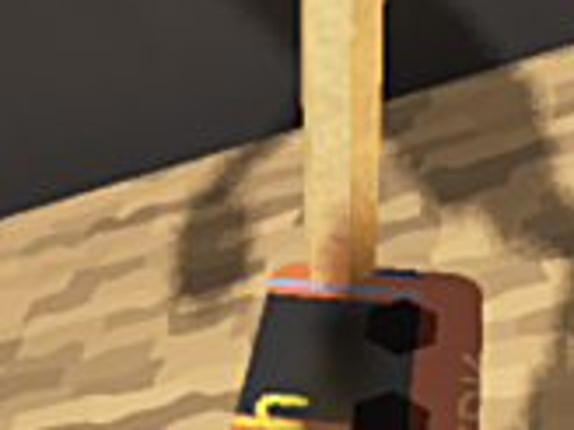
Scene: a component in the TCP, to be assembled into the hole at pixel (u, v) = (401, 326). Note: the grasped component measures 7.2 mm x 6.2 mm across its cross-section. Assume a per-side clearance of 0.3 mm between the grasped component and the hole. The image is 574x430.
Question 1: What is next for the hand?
Roll the component 19° clockwise, as seen from its back end. Move the component 5.9 mm to the right and 3.9 mm nearer to the camera. Then slide it straight in.
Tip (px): (340,267)
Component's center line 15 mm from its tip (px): (341,137)
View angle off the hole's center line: 46°
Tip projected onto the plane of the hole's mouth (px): (340,296)
